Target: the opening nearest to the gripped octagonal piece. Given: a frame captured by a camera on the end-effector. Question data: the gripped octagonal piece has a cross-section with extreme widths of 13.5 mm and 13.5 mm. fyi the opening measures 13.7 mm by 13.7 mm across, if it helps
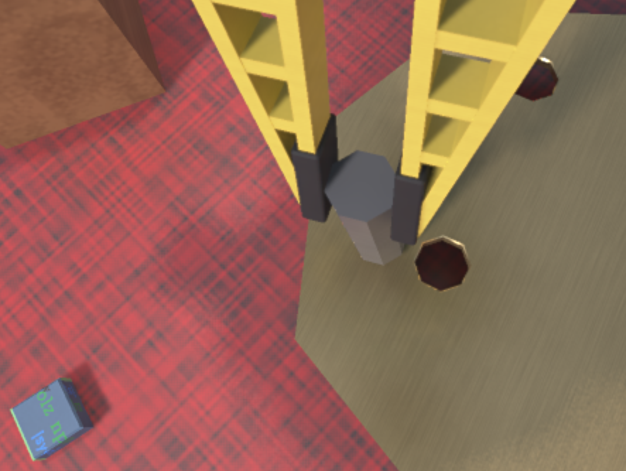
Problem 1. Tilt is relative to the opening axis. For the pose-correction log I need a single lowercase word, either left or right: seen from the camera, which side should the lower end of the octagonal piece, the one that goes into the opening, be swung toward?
left

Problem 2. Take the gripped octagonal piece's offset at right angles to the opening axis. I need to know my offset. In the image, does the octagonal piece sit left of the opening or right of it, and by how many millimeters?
Left of it, 16.4 mm

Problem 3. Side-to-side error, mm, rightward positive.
-16.4 mm

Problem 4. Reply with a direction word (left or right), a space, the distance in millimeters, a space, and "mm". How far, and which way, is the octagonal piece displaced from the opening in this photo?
left 16.4 mm

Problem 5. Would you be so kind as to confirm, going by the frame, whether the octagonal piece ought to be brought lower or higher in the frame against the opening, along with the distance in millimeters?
Lower, 6.7 mm

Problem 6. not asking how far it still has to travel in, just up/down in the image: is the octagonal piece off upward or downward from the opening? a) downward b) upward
b

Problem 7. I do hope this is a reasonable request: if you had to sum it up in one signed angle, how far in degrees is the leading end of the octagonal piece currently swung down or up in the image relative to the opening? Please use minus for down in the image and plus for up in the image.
+4°

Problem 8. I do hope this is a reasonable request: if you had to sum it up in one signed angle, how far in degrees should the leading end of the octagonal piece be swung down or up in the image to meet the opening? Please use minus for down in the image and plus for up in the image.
-4°

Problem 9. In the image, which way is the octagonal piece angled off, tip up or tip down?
Tip up
